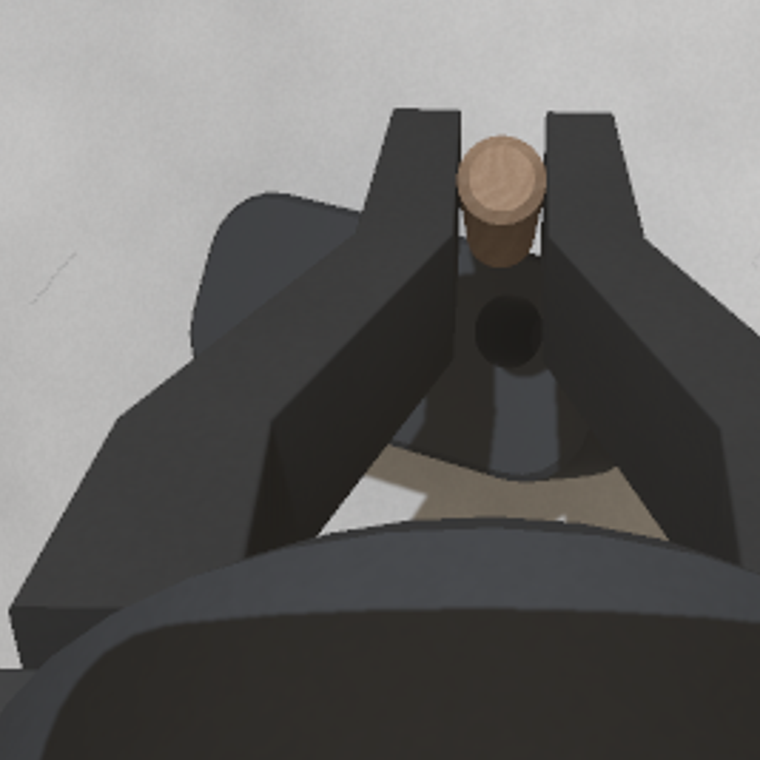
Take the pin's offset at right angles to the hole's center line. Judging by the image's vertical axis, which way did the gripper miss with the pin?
Up

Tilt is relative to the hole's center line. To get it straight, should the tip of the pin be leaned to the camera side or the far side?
Lean it 21° to the camera side.

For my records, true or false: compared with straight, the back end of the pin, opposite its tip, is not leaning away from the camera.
True

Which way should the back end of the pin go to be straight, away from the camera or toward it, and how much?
Away from the camera, 21 degrees.

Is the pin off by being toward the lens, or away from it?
Away from the lens, 2.8 mm.

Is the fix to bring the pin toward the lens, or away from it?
Toward the lens, 2.8 mm.
